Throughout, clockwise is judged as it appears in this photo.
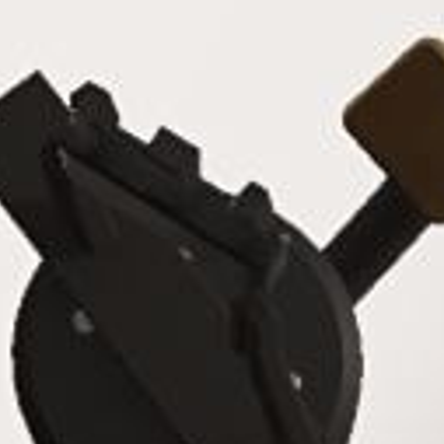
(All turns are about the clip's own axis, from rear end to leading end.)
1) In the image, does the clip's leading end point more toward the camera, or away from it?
toward

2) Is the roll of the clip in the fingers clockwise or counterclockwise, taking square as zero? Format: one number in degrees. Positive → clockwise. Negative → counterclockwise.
-19.8
